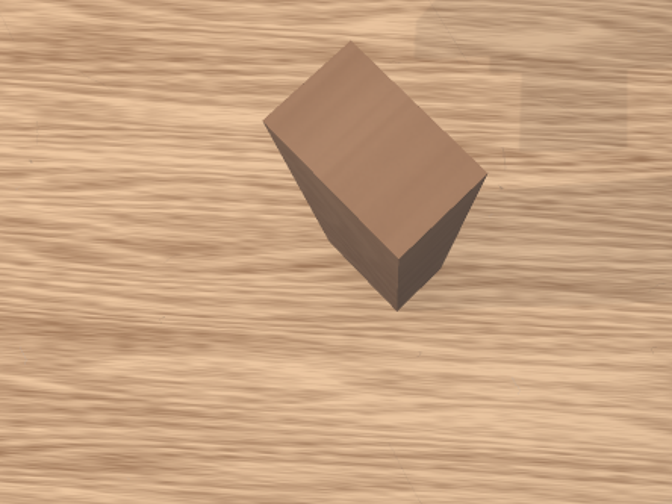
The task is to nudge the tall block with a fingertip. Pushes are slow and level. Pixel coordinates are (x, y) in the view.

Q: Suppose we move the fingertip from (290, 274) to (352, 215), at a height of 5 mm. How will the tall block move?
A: It slides, and turns clockwise by about 30° (seen from above).
